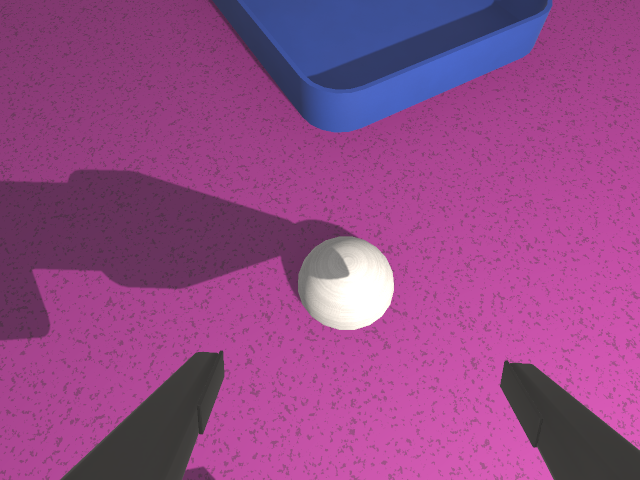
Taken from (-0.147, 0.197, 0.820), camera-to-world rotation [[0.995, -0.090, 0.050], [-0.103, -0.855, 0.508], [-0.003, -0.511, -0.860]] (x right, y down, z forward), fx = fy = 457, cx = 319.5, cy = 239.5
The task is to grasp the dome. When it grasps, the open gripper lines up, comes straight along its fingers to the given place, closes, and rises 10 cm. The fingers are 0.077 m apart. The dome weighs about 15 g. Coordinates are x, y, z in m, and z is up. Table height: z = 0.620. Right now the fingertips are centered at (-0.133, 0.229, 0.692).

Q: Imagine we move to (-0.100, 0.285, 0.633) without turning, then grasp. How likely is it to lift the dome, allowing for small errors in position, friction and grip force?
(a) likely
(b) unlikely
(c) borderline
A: b
